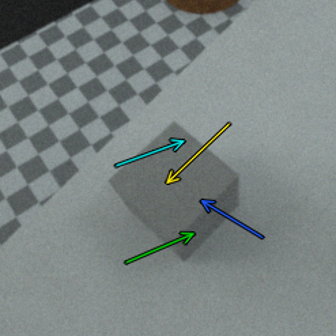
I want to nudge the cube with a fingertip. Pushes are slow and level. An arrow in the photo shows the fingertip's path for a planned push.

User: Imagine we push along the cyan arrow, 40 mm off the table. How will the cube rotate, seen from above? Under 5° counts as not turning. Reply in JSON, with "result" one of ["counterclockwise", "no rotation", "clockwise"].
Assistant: {"result": "clockwise"}
